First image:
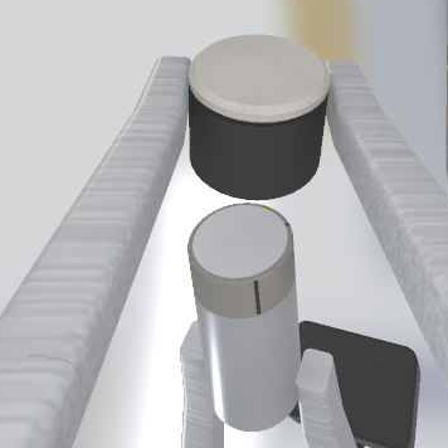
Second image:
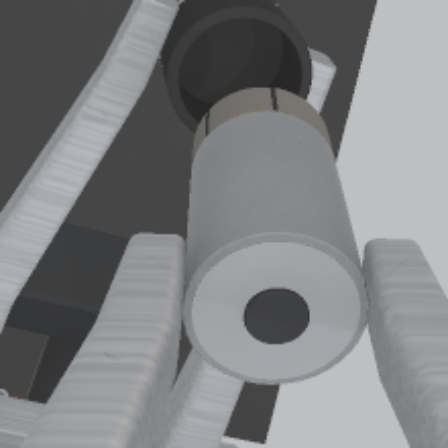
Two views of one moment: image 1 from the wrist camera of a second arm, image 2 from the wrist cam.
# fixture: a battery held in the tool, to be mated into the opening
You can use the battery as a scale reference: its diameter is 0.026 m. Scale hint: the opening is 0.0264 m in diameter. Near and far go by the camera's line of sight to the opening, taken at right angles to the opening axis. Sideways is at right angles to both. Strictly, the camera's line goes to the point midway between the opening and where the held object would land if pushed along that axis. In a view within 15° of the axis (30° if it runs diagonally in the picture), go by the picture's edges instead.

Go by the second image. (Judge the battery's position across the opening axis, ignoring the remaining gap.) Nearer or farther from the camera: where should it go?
nearer

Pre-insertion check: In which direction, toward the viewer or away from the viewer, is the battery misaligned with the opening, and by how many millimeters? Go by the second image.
Away from the viewer, 5.9 mm

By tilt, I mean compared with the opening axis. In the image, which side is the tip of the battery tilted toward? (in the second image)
Right

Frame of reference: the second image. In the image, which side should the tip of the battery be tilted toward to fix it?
Left

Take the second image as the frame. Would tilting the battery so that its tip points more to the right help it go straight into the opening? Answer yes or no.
no
